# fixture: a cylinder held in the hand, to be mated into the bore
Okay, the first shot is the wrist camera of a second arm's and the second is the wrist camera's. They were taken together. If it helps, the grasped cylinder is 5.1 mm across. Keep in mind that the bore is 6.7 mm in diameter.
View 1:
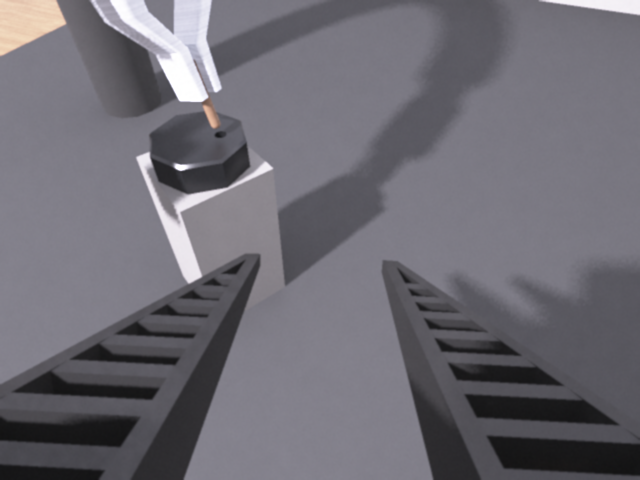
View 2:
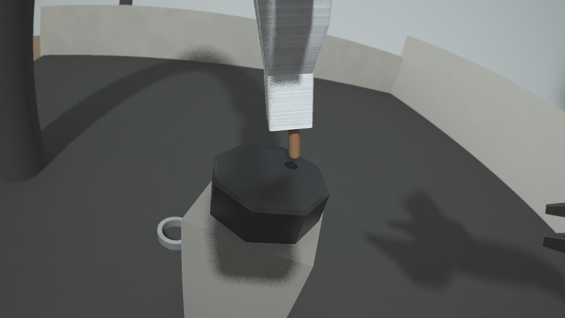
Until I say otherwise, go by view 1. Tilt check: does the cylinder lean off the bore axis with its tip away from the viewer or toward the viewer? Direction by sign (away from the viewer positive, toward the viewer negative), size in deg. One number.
-11.3
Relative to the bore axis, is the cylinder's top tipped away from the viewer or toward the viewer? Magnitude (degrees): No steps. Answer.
away, 11.3°
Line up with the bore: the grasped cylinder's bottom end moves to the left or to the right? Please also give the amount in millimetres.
right, 1.0 mm
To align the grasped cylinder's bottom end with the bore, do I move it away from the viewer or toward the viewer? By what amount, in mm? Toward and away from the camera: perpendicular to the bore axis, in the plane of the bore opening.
away, 1.1 mm
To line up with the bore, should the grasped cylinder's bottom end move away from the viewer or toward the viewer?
away
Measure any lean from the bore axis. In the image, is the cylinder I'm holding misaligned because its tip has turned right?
Yes
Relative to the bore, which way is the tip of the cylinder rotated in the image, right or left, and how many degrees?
Right, 10.4 degrees
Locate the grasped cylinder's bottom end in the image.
[217, 128]
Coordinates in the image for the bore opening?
[220, 134]
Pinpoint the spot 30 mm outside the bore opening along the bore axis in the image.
[210, 82]
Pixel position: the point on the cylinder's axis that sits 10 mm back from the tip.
[210, 110]
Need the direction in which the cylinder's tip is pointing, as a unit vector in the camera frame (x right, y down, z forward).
[0.22, 0.74, 0.63]
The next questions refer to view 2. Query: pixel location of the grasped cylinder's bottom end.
[294, 158]
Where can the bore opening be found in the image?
[291, 165]
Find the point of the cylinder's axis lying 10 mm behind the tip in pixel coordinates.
[294, 139]
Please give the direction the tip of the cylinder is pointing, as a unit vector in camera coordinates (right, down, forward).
[0.03, 0.84, 0.54]
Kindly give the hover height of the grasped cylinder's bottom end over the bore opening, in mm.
5.0 mm
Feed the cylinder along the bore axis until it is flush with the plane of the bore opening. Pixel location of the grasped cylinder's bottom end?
[291, 167]
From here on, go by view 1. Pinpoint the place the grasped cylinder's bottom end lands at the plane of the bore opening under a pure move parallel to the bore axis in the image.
[218, 135]
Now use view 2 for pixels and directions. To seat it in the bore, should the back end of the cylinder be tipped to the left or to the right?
right
